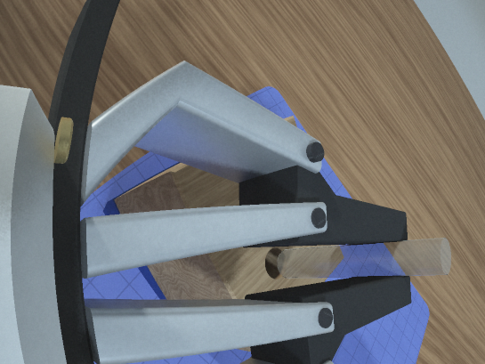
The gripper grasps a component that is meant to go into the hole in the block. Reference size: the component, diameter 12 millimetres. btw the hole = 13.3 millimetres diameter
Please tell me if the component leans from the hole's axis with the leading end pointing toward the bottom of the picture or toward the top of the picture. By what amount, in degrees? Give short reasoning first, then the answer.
Leading end at (286, 263)
50 mm back along its center line: (395, 258)
If it were straight, that would be at (395, 258)
The difference has a component of 0.1 px toward the top of the picture
At about 2.94 px/mm, that's 0.1 / 2.94 = 0.0 mm
Its rear end leans asin(0.0 / 50) = 0° that way
=> 0 deg
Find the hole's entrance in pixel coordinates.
(276, 263)
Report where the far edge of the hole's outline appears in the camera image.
(286, 263)
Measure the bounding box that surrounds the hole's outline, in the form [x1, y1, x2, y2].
[265, 247, 286, 279]
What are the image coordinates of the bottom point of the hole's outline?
(276, 279)
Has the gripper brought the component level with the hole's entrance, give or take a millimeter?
no
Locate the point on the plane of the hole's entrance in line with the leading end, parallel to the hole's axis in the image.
(275, 264)
